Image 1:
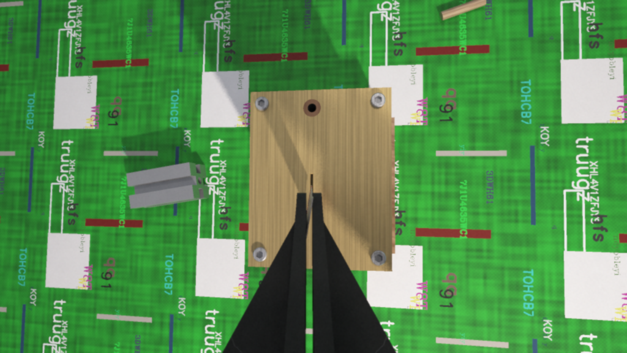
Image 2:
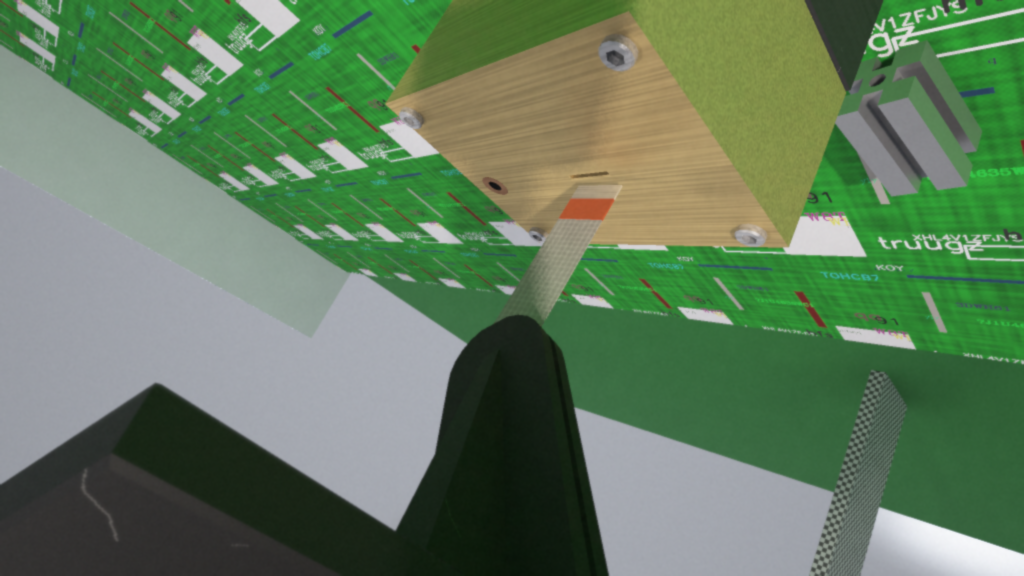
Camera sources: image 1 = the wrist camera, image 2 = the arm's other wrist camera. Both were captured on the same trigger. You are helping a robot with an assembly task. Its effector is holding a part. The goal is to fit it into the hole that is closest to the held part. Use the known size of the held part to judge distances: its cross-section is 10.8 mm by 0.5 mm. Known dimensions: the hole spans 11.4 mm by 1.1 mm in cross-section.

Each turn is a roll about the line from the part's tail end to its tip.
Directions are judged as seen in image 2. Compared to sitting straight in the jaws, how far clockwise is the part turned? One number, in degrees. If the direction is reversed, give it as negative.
9
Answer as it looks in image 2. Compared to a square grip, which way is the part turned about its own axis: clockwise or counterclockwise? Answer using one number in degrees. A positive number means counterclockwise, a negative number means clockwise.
-9
